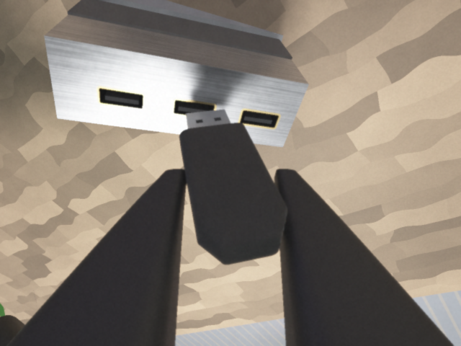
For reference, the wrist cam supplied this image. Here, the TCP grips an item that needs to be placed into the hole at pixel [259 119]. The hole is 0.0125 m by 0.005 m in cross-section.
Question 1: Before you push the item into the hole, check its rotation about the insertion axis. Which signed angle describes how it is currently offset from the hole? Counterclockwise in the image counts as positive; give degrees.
+13°
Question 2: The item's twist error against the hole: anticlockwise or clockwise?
The twist error is anticlockwise.
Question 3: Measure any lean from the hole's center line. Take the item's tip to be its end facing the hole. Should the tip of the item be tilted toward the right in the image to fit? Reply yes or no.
yes
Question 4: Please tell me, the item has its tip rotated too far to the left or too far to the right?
Too far to the left.
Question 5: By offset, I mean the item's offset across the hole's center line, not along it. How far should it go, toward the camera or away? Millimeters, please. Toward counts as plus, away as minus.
-7.8 mm
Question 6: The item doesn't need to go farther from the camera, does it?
Yes, it does.
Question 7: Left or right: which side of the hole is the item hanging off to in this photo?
left
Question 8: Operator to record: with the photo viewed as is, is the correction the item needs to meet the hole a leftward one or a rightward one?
Rightward
